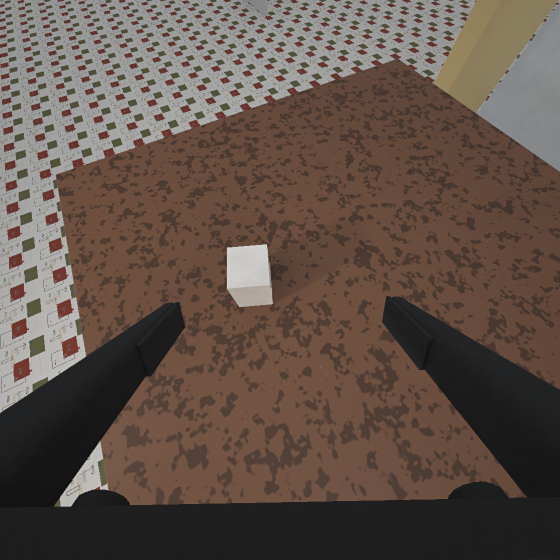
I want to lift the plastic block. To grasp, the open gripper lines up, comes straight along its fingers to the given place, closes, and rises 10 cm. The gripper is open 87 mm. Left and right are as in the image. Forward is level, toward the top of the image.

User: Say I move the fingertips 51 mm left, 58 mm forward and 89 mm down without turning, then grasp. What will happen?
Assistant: It's held firmly, and lifts cleanly.

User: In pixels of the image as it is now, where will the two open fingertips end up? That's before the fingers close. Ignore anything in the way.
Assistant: (180, 275) and (275, 273)

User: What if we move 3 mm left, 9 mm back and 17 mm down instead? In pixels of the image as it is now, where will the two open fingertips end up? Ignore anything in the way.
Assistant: (188, 341) and (366, 337)

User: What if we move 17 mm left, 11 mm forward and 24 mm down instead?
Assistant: (173, 305) and (329, 301)

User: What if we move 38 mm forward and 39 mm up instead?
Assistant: (152, 176) and (411, 167)

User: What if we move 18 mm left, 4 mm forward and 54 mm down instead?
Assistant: (190, 328) and (321, 325)

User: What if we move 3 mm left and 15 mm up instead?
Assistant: (156, 304) and (392, 298)

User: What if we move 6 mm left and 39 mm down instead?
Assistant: (199, 330) and (345, 326)

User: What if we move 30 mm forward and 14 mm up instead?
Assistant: (181, 238) and (383, 232)

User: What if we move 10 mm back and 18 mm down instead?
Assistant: (194, 343) and (372, 338)
